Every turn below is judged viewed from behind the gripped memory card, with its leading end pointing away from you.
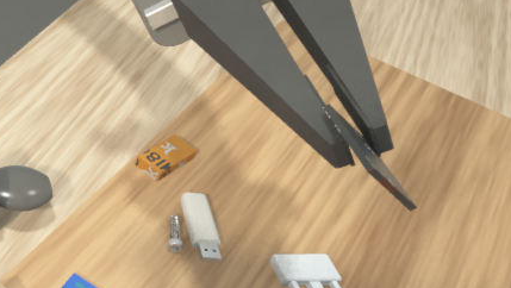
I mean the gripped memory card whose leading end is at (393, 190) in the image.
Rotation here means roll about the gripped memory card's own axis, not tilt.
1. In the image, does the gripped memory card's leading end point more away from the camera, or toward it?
Toward
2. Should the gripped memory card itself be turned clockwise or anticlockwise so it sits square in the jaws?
Anticlockwise
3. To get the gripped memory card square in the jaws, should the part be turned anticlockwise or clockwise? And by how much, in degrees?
18° anticlockwise
